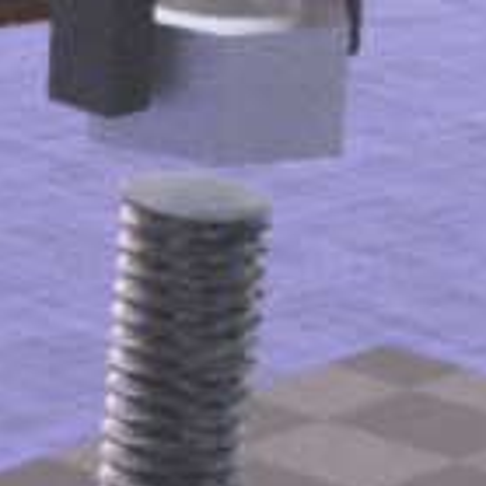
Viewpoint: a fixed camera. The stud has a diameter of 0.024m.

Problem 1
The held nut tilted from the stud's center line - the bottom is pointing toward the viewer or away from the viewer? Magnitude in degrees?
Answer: Away, 1°
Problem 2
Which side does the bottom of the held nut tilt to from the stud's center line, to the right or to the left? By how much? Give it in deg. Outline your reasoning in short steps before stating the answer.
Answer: Bottom at (213, 129)
10 mm back along its center line: (216, 66)
If it were straight, that would be at (219, 66)
The difference has a component of 2.5 px to the left
At about 6.59 px/mm, that's 2.5 / 6.59 = 0.4 mm
Its top leans asin(0.4 / 10) = 2° that way, so its bottom points to the right
So: Right, 2°
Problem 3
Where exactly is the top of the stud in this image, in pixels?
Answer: (197, 190)
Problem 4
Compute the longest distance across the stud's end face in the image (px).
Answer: 142 px
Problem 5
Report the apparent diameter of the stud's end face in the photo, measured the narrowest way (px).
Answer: 37 px
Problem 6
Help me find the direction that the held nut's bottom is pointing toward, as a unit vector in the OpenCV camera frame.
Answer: [-0.11, 0.91, 0.39]
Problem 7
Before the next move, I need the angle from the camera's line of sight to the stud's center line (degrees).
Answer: 75°
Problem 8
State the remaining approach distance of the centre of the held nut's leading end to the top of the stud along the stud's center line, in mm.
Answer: 9.3 mm
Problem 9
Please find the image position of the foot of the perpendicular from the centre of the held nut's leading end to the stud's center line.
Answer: (203, 131)
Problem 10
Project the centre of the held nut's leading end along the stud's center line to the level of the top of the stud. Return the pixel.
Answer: (208, 188)
